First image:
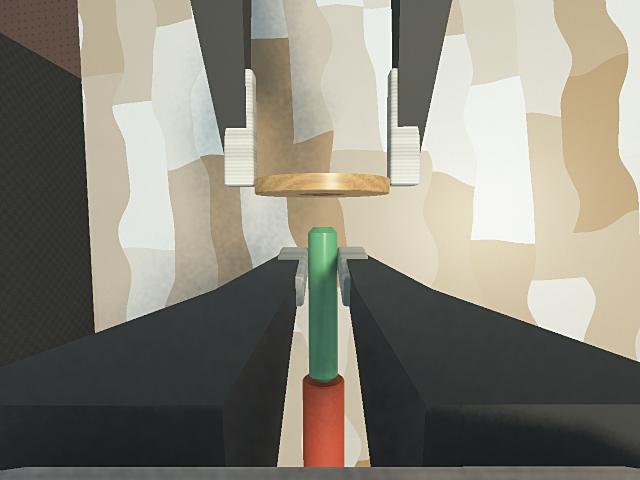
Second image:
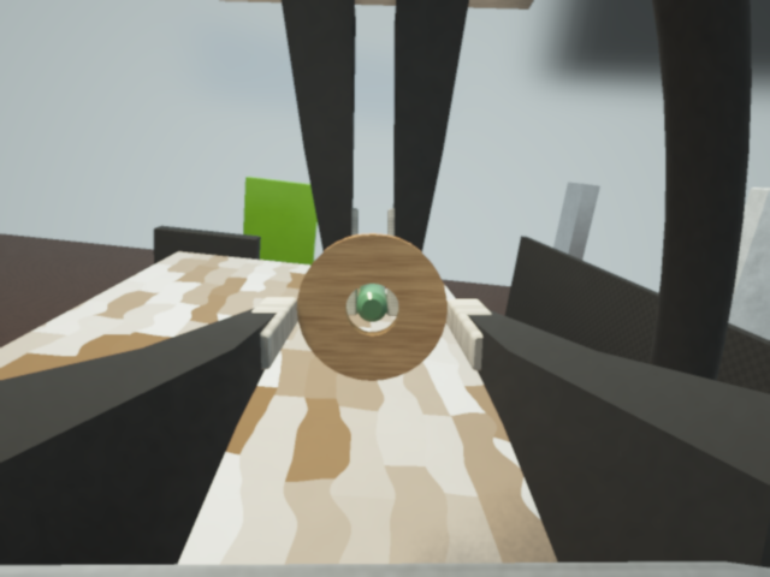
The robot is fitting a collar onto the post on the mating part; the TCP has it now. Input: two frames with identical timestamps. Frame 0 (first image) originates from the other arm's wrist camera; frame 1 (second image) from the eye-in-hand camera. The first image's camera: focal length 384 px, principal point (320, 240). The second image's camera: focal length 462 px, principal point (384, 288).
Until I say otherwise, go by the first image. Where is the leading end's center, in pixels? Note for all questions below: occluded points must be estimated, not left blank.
(322, 194)
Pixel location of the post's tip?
(322, 227)
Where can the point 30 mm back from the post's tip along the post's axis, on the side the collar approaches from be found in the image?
(322, 147)
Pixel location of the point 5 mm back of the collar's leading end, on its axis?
(322, 180)
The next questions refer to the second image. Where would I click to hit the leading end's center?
(372, 306)
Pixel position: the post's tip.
(372, 308)
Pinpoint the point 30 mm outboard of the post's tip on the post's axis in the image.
(371, 332)
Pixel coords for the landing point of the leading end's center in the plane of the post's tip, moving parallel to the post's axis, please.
(372, 298)
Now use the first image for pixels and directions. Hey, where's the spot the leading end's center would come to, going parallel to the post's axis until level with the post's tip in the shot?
(322, 227)
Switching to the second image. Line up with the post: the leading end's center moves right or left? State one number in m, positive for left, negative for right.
0.0002
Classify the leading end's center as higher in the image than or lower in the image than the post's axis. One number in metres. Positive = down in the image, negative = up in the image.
-0.0038
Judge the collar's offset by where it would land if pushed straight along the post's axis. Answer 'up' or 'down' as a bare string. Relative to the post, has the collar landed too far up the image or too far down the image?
up
